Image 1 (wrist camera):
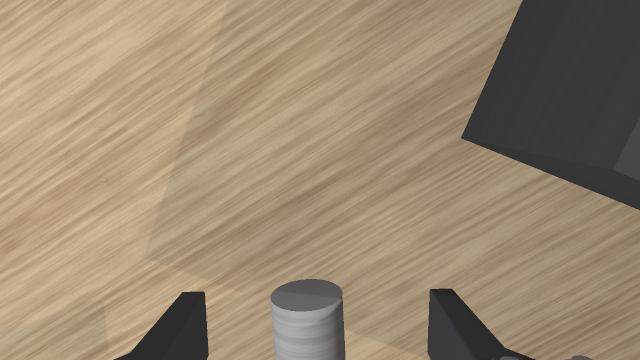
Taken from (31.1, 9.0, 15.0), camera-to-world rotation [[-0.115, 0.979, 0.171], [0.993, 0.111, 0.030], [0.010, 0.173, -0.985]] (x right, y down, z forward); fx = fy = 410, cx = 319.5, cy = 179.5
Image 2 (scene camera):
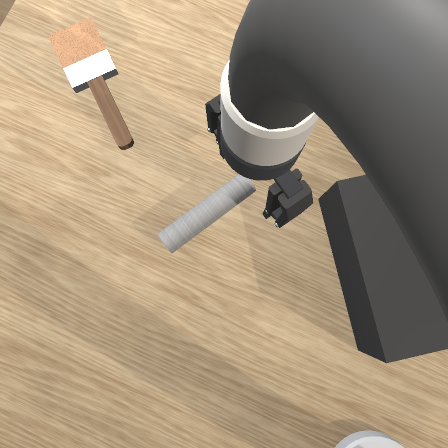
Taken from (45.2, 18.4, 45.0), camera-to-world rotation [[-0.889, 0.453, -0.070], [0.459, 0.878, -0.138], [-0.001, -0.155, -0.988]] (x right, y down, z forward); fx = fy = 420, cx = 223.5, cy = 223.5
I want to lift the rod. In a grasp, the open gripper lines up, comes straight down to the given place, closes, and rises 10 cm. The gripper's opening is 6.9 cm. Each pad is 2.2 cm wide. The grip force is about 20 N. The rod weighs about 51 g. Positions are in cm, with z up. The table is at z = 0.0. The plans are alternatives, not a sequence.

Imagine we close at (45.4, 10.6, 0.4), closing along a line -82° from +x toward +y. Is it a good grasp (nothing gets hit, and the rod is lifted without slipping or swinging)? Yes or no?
Yes

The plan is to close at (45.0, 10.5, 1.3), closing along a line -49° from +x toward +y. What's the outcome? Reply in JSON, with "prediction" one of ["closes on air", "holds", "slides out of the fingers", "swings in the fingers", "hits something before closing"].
{"prediction": "holds"}
